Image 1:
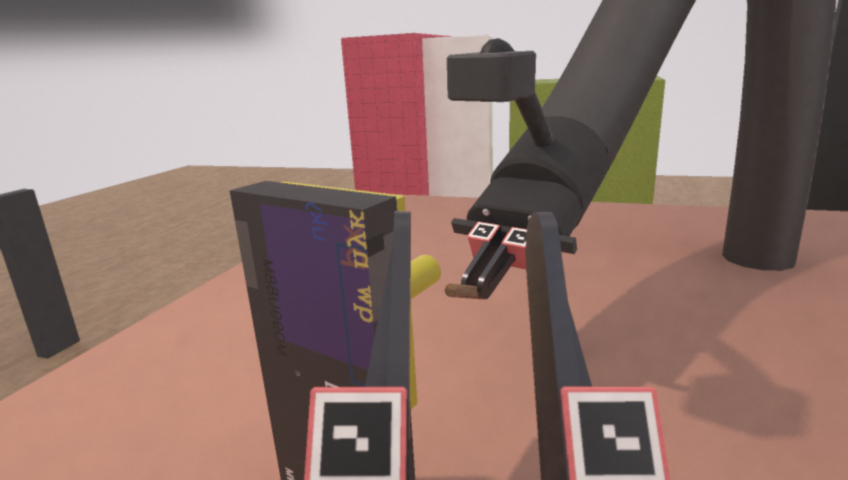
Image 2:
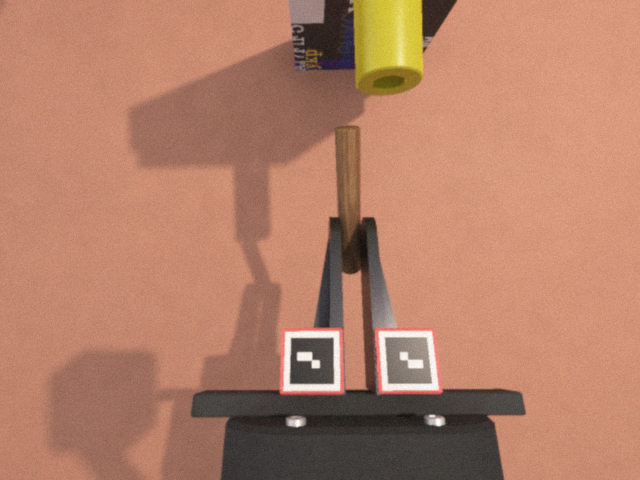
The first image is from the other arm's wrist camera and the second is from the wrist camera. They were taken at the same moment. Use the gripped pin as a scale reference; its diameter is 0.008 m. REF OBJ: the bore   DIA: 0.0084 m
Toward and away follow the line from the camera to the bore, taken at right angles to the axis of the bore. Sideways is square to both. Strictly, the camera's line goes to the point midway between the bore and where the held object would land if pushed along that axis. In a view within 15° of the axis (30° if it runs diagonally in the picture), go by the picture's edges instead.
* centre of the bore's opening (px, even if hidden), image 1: [428, 269]
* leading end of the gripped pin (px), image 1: [450, 290]
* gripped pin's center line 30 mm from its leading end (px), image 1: [471, 292]
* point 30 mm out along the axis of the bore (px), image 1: [454, 252]
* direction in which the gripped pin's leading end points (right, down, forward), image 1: [-0.48, -0.13, -0.87]
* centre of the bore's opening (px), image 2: [388, 83]
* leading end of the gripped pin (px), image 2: [347, 127]
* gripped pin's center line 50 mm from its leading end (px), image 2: [350, 264]
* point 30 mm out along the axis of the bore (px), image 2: [391, 195]
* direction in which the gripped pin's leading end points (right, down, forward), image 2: [-0.06, -0.89, -0.46]
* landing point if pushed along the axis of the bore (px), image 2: [346, 103]
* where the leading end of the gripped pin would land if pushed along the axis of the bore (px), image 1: [443, 294]

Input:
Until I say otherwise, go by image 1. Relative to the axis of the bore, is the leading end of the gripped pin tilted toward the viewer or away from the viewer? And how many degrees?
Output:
toward, 19 degrees

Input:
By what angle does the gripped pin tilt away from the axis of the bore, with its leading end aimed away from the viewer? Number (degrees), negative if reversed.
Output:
-19

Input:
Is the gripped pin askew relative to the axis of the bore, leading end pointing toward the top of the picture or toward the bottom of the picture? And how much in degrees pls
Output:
up, 18 degrees

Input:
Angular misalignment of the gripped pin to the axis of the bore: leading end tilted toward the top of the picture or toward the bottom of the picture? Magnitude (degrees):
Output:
up, 18 degrees

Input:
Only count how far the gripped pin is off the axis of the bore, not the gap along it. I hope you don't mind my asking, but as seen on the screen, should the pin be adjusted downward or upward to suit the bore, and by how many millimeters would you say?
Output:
Upward, 17.0 mm

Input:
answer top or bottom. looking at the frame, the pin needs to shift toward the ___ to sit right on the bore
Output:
top

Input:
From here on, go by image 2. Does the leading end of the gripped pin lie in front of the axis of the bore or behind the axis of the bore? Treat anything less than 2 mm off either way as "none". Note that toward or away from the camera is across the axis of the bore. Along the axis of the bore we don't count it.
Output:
behind

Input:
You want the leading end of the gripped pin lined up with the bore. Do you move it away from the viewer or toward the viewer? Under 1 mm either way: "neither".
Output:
toward
